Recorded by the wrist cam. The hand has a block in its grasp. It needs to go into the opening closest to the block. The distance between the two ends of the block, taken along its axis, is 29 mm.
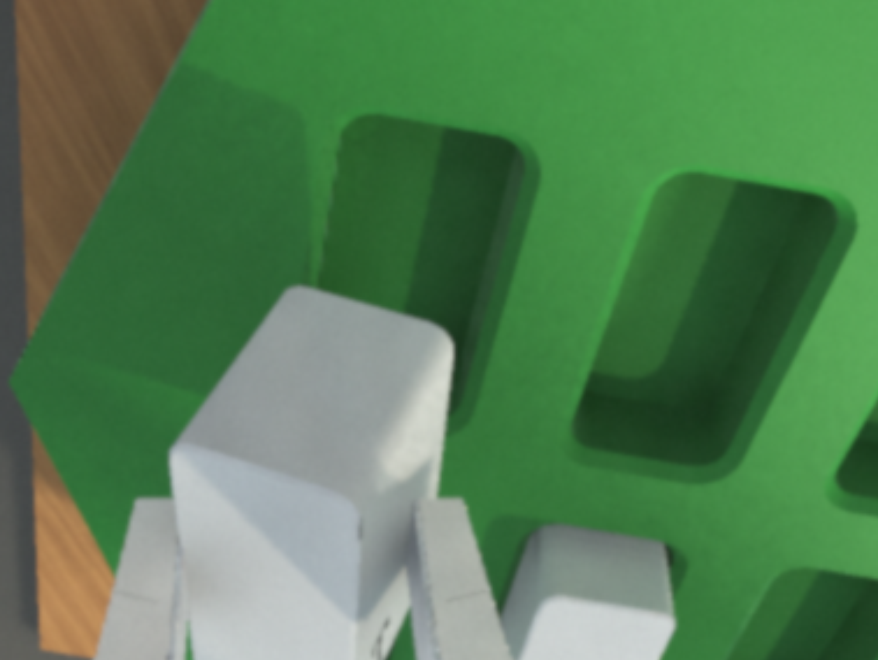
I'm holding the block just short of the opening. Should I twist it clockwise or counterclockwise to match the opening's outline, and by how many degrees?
Clockwise, 6 degrees.
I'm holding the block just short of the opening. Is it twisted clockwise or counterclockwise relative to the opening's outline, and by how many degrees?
Counterclockwise, 6 degrees.
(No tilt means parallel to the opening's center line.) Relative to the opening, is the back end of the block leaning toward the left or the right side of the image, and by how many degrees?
Toward the left side, 17 degrees
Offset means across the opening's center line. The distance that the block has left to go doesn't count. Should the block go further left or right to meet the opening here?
right
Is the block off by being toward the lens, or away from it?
Away from the lens, 8 mm.
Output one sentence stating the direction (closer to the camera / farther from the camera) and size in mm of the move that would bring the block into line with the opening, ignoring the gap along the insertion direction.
Move it 8 mm closer to the camera.
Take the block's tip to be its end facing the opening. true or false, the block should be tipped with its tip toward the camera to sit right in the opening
false
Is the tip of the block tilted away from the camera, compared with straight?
No
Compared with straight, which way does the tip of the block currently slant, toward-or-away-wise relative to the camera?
Toward the camera
